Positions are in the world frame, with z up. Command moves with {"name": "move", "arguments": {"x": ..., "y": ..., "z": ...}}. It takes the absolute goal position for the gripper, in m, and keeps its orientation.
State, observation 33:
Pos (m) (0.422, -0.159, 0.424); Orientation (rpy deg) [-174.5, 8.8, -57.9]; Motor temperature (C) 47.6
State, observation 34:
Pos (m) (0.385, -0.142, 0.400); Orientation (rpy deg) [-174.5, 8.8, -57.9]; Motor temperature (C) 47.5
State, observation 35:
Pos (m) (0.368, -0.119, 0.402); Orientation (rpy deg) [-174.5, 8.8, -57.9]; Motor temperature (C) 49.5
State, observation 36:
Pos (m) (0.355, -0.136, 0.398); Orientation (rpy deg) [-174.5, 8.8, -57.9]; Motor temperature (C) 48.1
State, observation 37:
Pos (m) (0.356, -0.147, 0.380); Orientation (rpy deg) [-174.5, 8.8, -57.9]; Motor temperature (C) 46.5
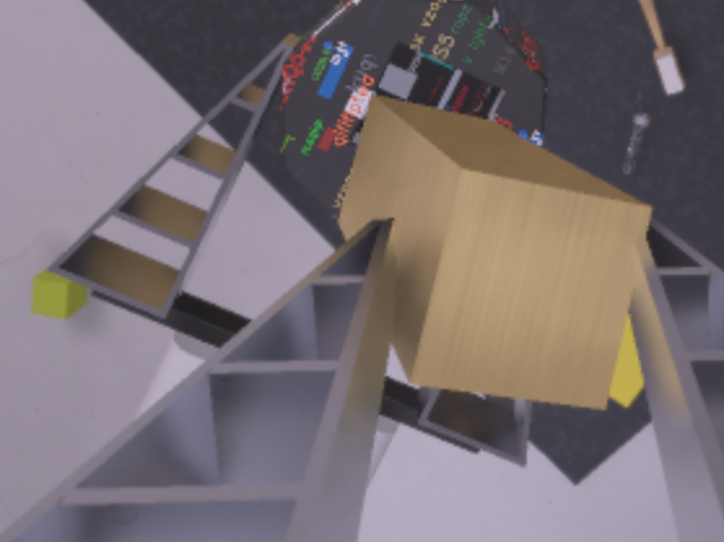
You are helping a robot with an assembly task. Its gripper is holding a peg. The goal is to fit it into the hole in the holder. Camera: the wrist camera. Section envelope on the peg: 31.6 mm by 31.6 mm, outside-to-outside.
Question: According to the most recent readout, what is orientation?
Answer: [-174.5, 8.8, -57.9]
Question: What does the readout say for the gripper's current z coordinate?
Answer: 0.380
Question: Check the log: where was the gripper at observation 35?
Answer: (0.368, -0.119, 0.402)
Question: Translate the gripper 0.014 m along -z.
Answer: {"name": "move", "arguments": {"x": 0.356, "y": -0.147, "z": 0.366}}
